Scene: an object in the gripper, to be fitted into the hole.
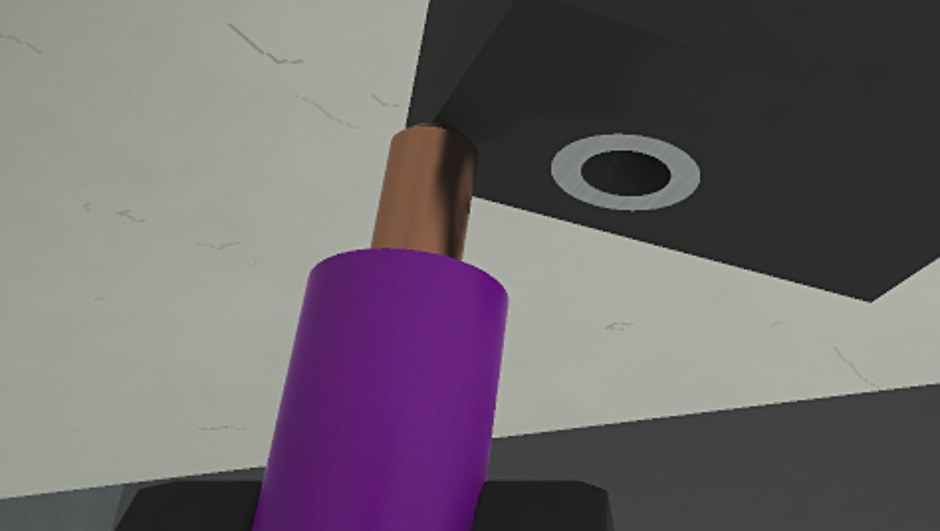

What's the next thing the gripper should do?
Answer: Shift the object 12.6 mm right and 3.8 mm to the far side. Then guide it straight in.
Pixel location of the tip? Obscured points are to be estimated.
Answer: (436, 138)
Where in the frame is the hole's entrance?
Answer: (626, 173)
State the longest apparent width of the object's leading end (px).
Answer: 61
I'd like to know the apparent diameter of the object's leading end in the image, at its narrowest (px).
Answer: 31
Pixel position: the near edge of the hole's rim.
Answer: (631, 150)
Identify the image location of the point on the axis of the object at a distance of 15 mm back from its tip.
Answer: (399, 355)
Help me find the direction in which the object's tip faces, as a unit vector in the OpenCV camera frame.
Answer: [0.00, -0.84, 0.54]
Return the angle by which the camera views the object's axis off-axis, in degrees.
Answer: 59
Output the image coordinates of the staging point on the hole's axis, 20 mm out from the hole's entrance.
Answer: (603, 454)
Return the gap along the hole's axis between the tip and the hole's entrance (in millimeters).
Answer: 1.3
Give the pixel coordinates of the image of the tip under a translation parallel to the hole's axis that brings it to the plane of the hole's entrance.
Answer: (439, 121)
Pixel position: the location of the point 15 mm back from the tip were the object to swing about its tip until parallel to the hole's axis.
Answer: (399, 355)
